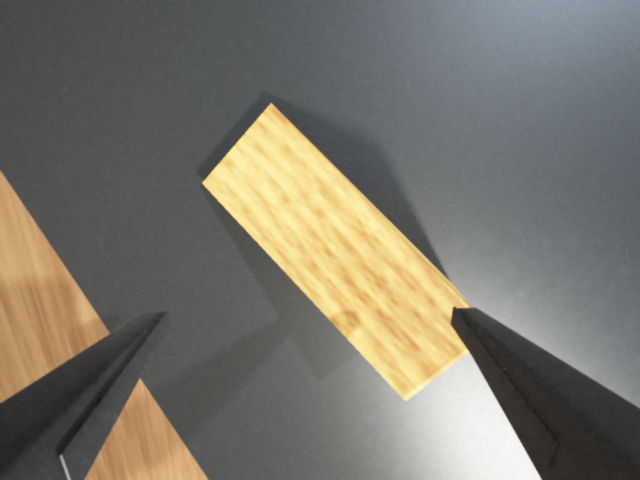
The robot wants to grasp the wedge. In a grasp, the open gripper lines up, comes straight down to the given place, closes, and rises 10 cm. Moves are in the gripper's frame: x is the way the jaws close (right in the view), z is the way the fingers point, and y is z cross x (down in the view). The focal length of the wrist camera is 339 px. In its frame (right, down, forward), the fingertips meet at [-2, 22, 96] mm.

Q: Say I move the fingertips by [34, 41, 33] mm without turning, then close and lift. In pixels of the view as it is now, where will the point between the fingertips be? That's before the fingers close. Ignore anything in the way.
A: [394, 356]

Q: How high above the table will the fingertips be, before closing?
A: 30 mm

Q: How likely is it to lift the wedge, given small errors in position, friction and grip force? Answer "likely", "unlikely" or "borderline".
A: unlikely
